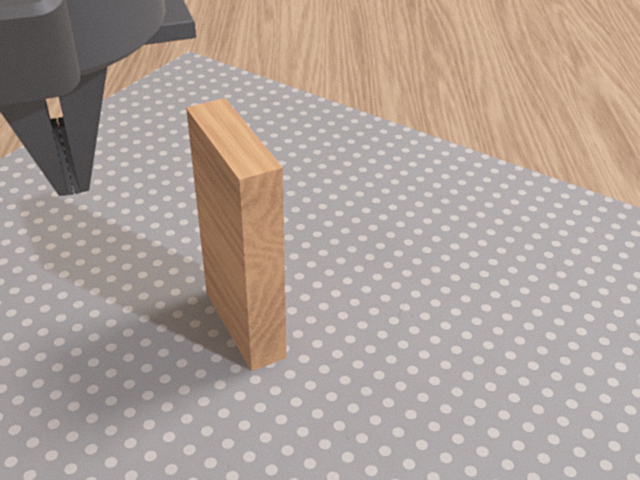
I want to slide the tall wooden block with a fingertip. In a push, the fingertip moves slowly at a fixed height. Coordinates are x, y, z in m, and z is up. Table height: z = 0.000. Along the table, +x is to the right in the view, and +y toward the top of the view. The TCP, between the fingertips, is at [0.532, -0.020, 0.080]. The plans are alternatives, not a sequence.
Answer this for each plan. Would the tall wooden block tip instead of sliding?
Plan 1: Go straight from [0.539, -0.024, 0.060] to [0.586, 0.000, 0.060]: Yes
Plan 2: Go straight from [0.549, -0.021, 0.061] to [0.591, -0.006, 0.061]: Yes
